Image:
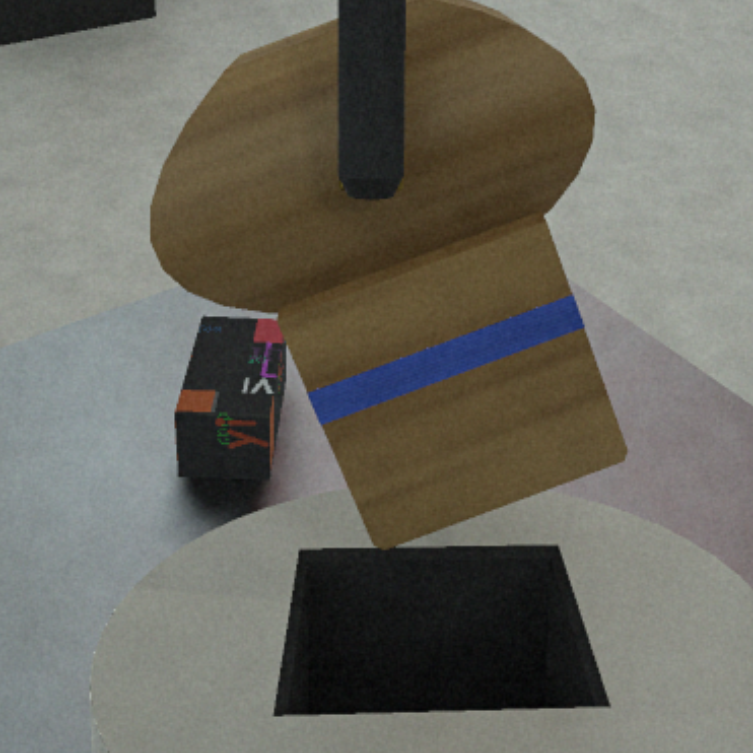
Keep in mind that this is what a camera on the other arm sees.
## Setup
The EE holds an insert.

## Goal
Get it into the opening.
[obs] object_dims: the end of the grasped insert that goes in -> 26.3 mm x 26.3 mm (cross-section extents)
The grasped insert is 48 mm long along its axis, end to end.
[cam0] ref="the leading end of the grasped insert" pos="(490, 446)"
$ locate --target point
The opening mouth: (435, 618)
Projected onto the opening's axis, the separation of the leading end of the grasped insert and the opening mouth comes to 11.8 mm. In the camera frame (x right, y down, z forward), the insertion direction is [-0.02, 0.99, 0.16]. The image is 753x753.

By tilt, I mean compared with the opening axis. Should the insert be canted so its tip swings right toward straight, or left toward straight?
Left

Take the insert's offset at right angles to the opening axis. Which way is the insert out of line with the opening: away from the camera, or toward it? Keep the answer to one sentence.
It is out of line away from the camera.

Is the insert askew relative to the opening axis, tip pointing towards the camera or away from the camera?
Away

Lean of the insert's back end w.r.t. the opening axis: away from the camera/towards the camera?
Towards

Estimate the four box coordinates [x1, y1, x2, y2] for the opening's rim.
[286, 549, 597, 708]

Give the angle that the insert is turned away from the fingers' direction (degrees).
22°

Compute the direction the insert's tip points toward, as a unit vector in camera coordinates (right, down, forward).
[0.34, 0.91, 0.24]

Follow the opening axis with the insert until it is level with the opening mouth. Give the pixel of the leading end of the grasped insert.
(488, 548)
